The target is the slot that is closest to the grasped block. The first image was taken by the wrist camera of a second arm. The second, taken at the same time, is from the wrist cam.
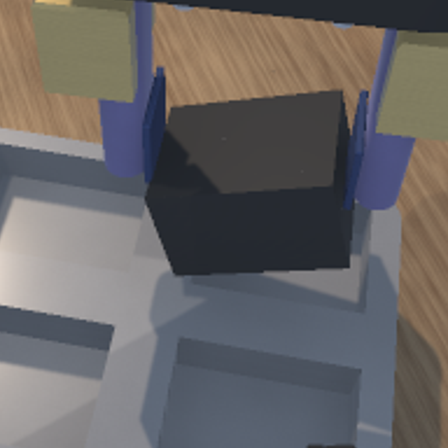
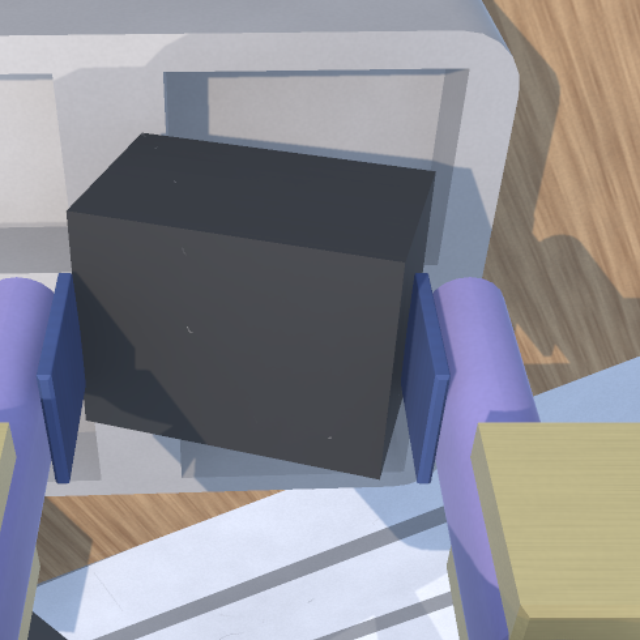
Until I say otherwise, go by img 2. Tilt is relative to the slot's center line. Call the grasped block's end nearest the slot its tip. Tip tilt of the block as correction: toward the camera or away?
As correction, the tip should be tilted 10° toward the camera.
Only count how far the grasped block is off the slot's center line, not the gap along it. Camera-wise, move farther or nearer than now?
Nearer
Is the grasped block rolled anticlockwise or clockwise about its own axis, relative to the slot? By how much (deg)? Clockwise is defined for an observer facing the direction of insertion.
0°
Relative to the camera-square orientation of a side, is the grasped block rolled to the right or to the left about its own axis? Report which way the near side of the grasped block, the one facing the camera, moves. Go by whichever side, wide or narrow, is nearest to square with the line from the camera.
left
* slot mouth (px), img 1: (284, 242)
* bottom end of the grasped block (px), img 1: (267, 222)
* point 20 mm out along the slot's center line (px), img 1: (293, 203)
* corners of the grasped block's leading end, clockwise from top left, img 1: (196, 183), (356, 171), (349, 268), (174, 276)
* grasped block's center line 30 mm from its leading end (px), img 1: (246, 146)
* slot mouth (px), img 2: (311, 176)
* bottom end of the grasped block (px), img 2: (280, 255)
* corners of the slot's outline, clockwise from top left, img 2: (163, 72), (469, 68), (437, 265), (172, 270)
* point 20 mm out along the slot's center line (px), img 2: (322, 237)
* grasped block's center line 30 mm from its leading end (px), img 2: (230, 345)
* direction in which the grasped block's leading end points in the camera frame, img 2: [0.28, -0.54, 0.79]
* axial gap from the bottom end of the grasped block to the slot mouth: 16.5 mm
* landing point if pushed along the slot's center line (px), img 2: (273, 204)
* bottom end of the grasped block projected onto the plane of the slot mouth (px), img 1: (260, 254)
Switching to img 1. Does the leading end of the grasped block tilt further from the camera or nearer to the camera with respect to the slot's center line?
nearer
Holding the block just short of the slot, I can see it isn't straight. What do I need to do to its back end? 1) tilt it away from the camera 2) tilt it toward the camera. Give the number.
2
